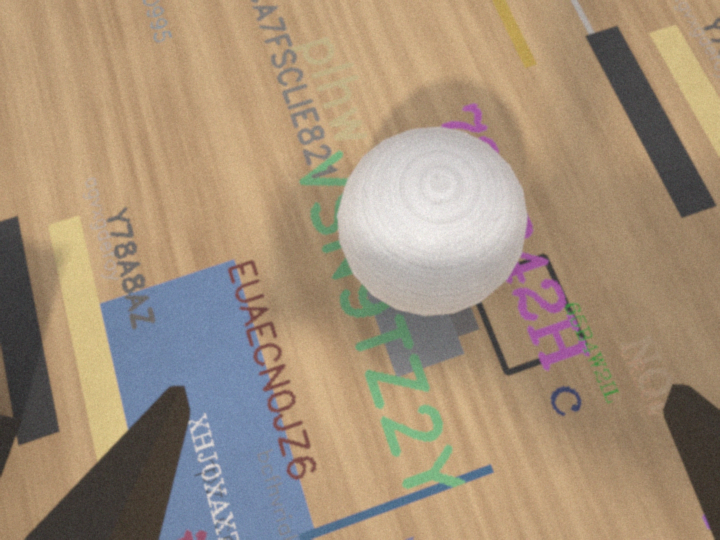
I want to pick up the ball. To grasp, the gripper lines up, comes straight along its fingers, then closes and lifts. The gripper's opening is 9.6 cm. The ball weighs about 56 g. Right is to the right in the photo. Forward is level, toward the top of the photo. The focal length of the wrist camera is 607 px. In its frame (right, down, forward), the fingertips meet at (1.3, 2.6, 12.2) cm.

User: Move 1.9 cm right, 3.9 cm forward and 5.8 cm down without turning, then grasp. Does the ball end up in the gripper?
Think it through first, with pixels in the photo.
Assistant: Open fingertips: (313, 285) and (625, 283)
Their height above the table: 1.9 cm
Way in: clear.
The fingers overlap it by 1.7 cm from their tips.
They only catch its edge, so the first finger pushes it aside.
Answer: No
